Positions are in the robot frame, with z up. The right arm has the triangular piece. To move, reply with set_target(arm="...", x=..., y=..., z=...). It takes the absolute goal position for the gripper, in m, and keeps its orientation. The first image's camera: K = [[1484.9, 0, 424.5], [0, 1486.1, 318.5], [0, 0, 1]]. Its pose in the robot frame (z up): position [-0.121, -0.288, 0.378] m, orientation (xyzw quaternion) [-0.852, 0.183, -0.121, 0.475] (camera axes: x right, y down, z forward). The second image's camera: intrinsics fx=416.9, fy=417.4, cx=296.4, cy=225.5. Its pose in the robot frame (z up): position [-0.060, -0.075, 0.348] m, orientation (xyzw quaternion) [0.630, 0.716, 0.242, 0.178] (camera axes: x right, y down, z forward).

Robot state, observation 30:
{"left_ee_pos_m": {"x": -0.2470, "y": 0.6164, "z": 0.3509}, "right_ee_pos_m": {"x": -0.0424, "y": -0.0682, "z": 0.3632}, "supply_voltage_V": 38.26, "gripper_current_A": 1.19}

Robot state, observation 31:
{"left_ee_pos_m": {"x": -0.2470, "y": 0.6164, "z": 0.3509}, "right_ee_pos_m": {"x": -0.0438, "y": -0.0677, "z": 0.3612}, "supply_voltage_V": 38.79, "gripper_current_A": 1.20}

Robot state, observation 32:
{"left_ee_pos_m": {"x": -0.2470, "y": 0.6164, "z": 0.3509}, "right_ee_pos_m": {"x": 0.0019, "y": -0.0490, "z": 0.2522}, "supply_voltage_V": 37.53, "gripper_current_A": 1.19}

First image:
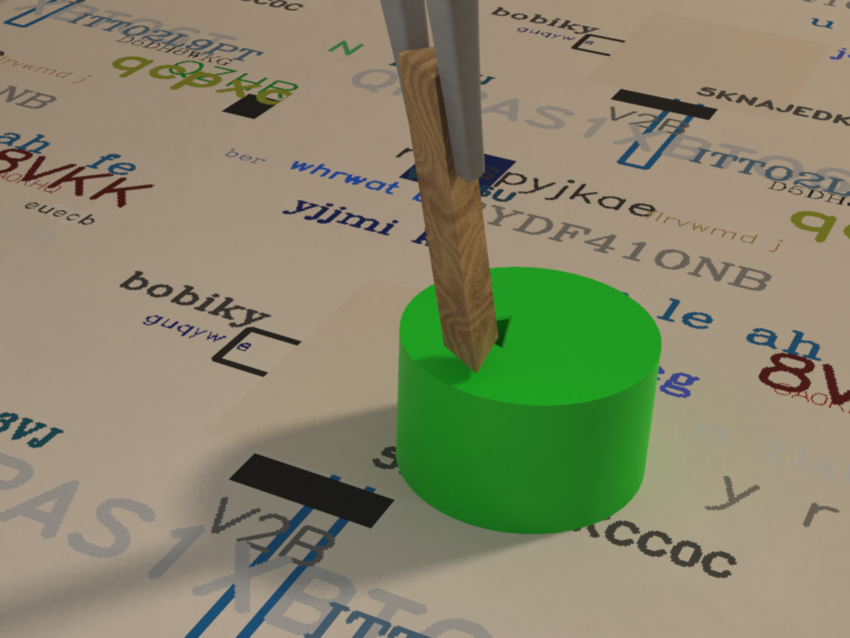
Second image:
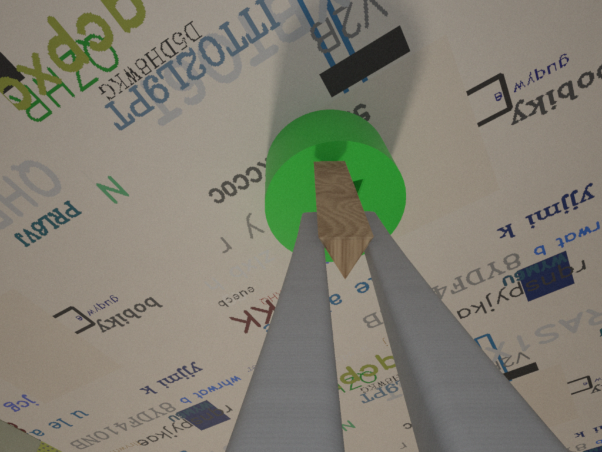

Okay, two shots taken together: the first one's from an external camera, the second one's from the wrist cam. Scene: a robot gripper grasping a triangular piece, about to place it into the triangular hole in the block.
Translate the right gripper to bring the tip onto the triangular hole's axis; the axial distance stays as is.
set_target(arm="right", x=0.0118, y=-0.0381, z=0.2522)
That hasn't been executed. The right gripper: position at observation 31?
{"x": -0.0438, "y": -0.0677, "z": 0.3612}
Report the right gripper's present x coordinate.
0.0019
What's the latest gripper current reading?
1.19 A
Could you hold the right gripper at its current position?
set_target(arm="right", x=0.0019, y=-0.0490, z=0.2522)
